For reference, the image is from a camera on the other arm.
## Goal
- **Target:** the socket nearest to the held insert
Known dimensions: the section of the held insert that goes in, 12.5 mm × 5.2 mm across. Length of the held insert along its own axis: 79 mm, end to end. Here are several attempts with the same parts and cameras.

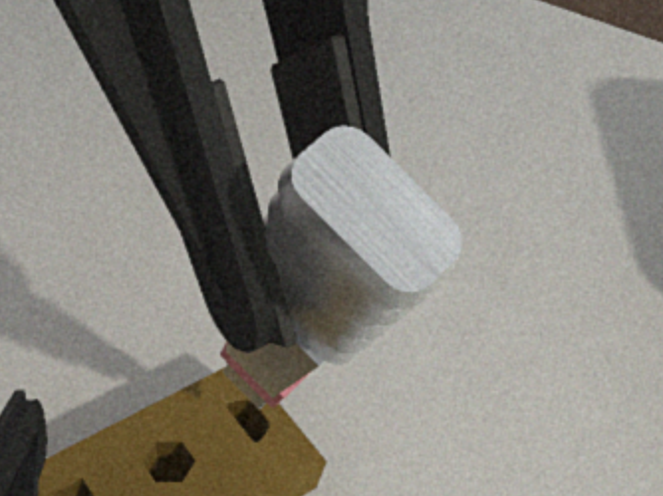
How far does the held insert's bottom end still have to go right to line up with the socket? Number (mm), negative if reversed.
1.6

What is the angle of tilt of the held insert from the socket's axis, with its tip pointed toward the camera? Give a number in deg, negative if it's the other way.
-19.3

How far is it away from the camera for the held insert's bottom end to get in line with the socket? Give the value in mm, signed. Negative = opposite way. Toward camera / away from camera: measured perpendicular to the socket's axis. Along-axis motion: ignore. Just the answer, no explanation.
0.7

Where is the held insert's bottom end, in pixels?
(248, 383)

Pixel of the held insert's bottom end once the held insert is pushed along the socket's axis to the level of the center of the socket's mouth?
(243, 418)

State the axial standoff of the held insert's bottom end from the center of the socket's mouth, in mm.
15.6

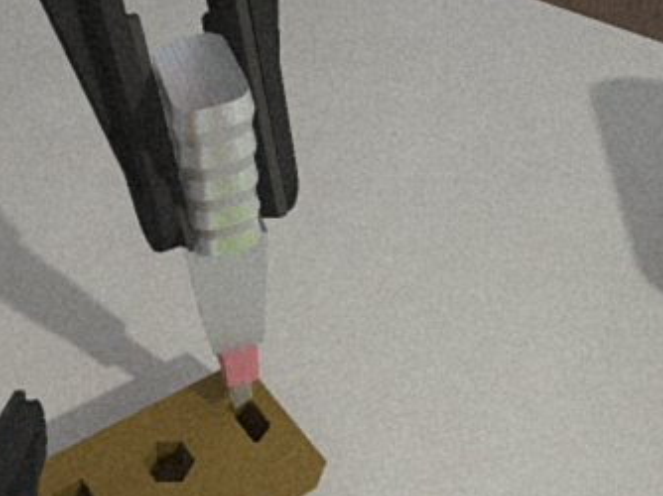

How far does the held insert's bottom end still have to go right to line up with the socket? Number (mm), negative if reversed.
3.9

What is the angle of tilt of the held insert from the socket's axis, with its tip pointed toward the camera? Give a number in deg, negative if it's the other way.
1.4

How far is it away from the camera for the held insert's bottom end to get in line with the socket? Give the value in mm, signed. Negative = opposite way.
-5.1

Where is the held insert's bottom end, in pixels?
(238, 388)

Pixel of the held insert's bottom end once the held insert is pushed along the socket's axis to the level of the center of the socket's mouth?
(237, 399)

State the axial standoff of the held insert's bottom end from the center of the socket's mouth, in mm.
5.1

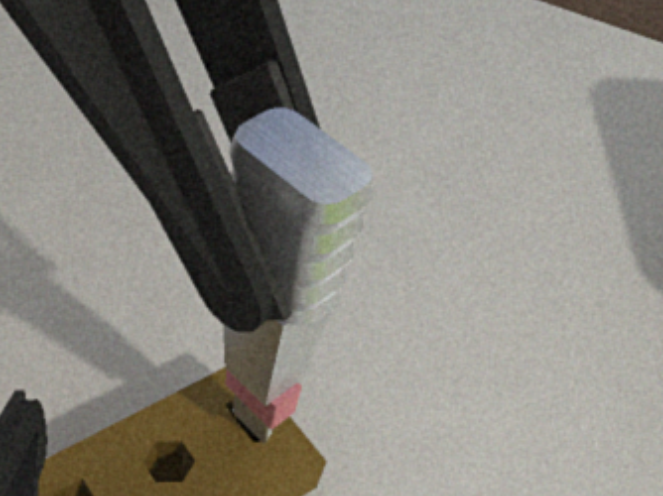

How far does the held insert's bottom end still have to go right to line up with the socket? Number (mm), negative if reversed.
-1.6

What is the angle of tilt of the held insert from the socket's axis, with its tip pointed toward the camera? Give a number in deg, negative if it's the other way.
-2.2

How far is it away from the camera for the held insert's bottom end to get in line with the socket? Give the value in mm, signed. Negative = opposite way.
1.7

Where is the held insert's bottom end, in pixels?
(255, 422)

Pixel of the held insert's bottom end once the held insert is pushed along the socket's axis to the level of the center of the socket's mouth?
(255, 423)

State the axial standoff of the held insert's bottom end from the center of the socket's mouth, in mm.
0.6

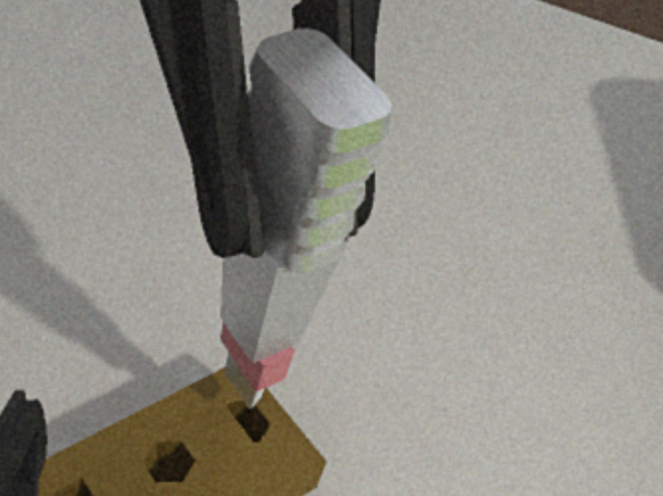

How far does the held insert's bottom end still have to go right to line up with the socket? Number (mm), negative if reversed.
2.2

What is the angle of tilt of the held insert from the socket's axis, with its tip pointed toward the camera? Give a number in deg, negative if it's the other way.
-2.2

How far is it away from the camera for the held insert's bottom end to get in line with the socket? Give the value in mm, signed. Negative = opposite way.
-2.7

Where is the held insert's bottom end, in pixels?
(245, 386)

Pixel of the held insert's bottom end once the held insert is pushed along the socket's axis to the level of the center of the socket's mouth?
(242, 407)

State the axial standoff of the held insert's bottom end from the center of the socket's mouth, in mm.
9.5

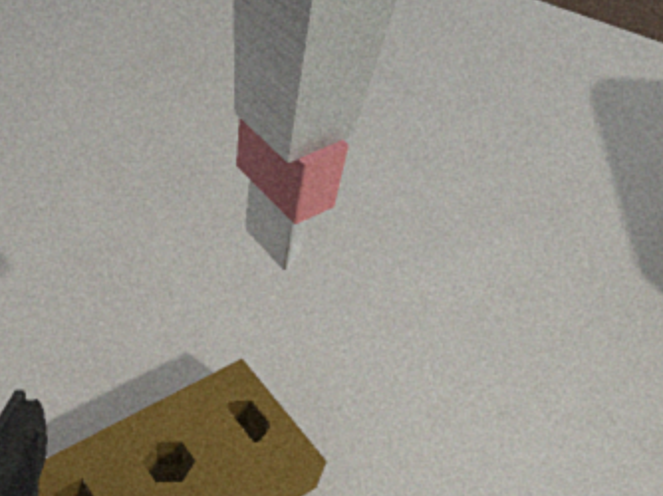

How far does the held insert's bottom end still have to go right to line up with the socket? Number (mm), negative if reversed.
0.0

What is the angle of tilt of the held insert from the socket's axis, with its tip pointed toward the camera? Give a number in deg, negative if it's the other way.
0.0

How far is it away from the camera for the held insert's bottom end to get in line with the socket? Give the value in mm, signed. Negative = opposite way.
0.0

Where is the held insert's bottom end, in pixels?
(275, 244)

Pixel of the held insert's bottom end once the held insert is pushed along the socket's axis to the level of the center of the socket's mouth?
(249, 417)

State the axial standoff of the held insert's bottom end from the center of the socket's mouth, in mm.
57.9

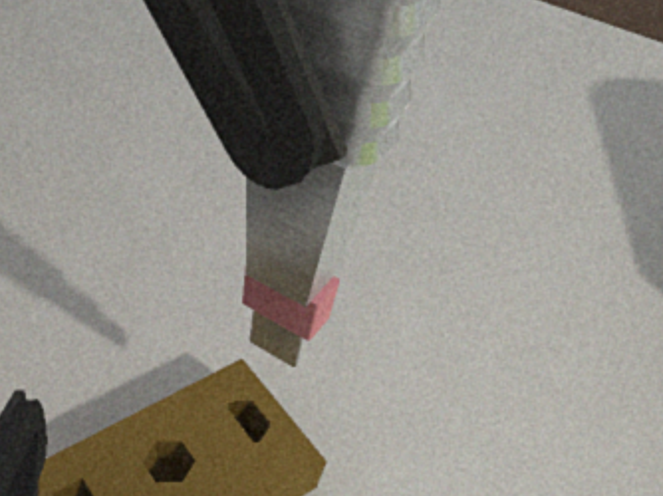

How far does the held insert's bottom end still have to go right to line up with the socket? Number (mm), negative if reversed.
-3.8

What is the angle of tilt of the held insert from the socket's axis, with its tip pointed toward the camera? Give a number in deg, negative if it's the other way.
0.0

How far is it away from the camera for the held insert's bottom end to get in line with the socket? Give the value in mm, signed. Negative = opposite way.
-2.0

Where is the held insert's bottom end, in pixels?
(278, 347)

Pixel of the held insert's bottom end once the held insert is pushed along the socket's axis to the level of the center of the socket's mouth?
(265, 413)

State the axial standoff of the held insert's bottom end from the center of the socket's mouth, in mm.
27.0

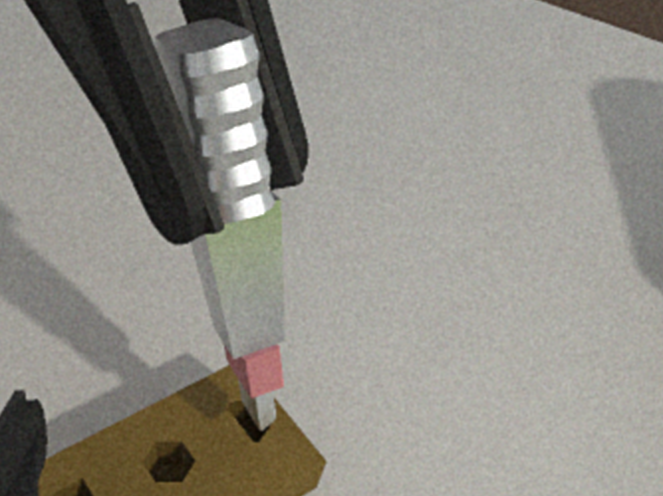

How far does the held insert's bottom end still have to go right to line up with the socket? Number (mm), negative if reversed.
-2.4

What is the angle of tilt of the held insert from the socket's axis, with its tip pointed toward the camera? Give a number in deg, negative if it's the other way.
14.5

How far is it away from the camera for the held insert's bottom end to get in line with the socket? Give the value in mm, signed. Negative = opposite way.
4.1

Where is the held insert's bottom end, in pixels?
(260, 412)

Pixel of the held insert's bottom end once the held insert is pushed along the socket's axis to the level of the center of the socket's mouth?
(257, 432)

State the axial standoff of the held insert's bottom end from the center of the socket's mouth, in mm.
9.4

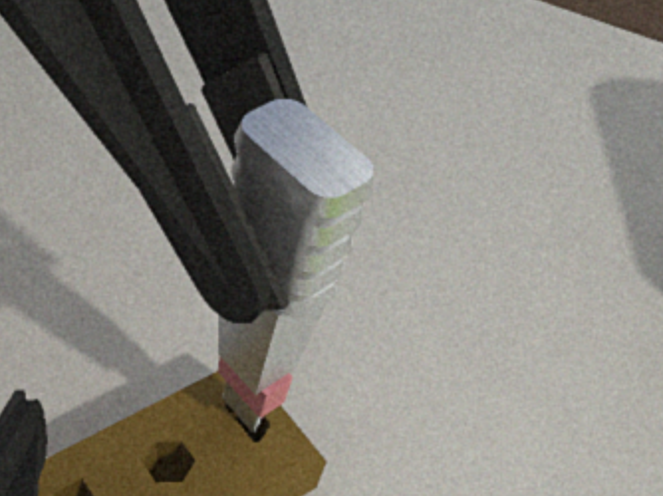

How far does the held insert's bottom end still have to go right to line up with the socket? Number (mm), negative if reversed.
1.5

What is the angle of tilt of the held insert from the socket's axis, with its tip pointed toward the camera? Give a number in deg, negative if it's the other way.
-3.0

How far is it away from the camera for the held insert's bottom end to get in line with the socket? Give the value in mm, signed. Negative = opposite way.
-1.5

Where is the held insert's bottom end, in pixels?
(245, 410)

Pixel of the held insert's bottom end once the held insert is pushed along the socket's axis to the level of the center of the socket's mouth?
(244, 411)

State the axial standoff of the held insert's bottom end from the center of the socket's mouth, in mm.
0.6
